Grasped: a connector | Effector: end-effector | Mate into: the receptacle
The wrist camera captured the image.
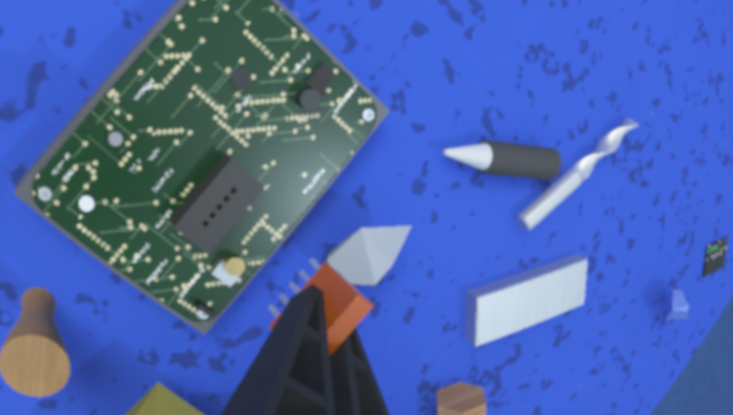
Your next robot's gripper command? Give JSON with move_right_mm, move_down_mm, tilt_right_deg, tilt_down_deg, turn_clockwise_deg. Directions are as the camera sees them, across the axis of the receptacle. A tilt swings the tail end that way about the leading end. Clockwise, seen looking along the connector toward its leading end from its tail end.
{"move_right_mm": -0.8, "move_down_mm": 0.4, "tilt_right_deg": 1, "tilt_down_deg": -2, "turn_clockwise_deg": 0}
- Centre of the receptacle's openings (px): (219, 207)
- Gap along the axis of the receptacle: 66.3 mm
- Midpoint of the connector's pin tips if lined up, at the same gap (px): (288, 286)
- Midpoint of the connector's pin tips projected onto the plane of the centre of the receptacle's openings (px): (222, 206)
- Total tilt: 2°
